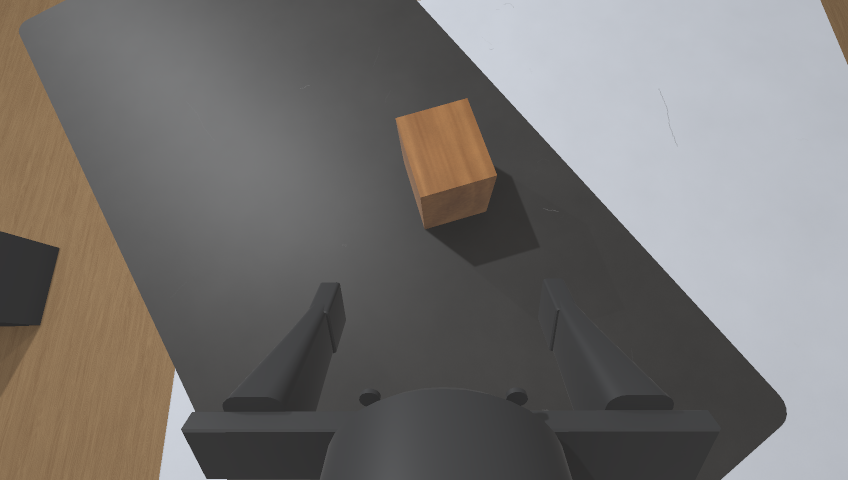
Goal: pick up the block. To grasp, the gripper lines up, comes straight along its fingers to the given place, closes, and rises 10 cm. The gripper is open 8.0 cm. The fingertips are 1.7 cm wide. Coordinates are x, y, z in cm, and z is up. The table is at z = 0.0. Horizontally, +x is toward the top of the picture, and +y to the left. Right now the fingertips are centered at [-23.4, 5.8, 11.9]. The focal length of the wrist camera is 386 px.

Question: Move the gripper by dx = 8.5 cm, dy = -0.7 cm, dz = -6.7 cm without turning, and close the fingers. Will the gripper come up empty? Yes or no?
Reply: No

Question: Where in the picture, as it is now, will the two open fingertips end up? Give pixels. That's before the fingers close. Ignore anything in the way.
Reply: [388, 182] and [514, 179]

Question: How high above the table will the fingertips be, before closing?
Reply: 5.2 cm
